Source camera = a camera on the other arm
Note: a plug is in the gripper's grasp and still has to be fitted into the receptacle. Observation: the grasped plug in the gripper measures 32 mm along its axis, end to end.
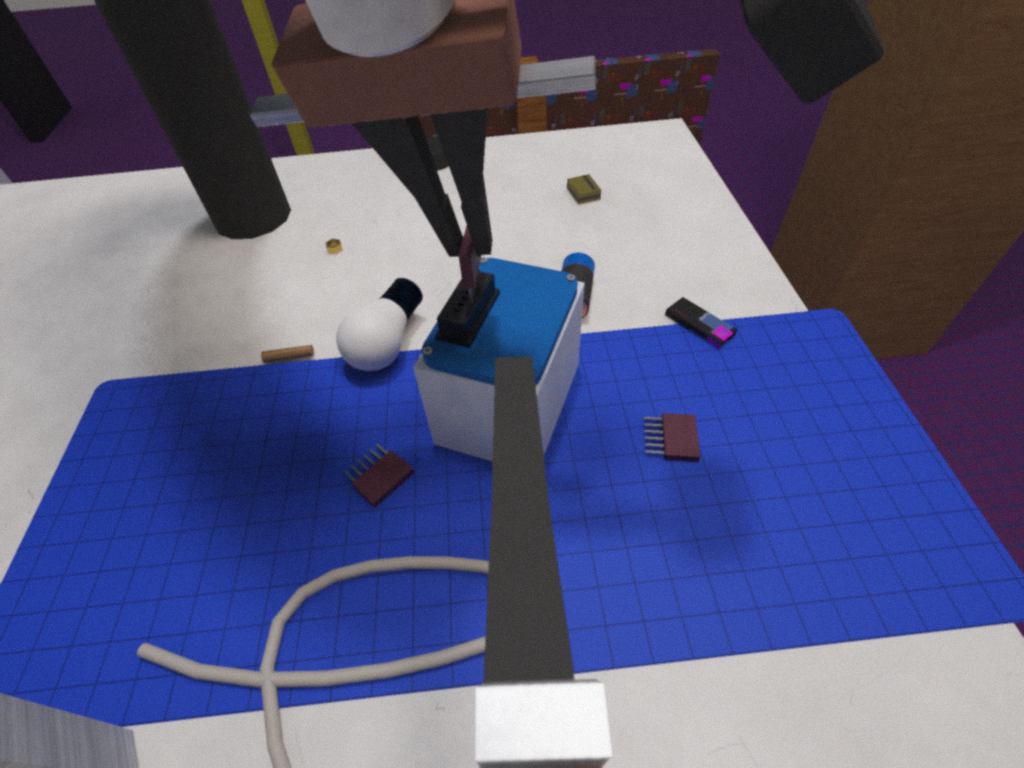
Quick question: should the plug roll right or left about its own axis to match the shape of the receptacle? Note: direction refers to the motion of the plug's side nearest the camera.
Left
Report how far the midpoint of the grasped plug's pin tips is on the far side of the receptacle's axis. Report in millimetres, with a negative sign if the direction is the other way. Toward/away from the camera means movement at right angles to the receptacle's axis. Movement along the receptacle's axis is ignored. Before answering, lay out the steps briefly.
Lower end at (475, 286), receptacle at (466, 294)
Gap along the axis ≈ 2.4 mm
Pushed straight in, it lands at (475, 289)
Its miss has a component of 4.2 px away from the camera
Scale that way ≈ 1.23 px/mm
Offset = 4.2 / 1.23 = 3.4 mm
Final answer: 3.4
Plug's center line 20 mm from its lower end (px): (471, 256)
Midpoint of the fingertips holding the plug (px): (471, 250)
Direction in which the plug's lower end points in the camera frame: [0.04, 0.64, 0.77]
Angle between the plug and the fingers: 14°
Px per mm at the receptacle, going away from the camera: 1.2
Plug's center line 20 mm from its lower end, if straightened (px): (471, 256)
